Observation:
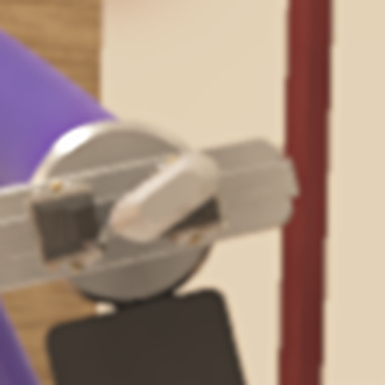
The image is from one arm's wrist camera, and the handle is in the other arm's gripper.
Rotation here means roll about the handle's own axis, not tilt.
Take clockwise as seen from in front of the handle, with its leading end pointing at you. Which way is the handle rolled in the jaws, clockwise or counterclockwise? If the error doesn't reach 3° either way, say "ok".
counterclockwise
